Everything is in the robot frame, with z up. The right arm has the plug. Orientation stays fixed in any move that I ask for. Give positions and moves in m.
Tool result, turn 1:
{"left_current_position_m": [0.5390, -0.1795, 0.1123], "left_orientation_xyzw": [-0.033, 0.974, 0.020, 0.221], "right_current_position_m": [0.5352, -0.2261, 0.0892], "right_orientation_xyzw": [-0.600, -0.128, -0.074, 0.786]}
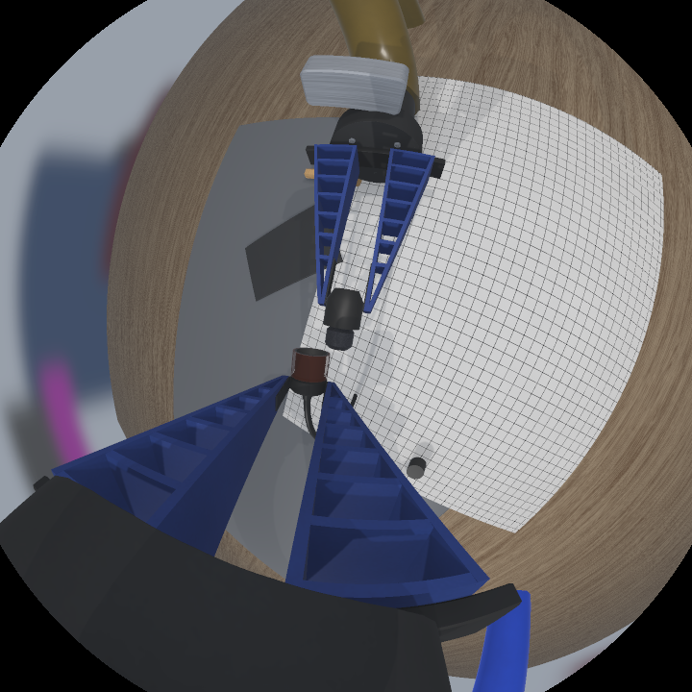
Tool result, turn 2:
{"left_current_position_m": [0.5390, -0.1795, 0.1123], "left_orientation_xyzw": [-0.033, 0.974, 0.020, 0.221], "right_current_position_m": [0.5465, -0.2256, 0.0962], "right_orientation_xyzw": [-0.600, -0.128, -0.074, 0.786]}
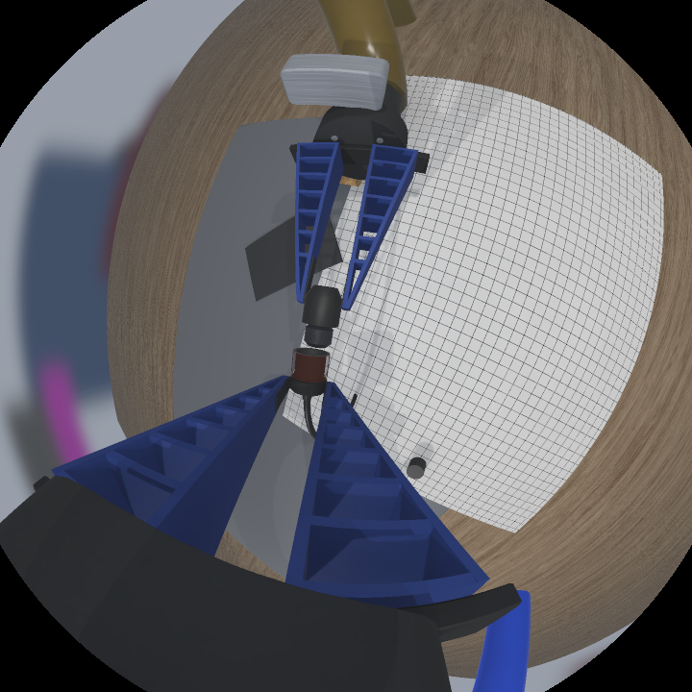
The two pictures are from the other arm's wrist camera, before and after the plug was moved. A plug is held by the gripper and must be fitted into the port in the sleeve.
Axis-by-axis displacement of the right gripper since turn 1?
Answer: [0.0113, 0.0005, 0.0070]
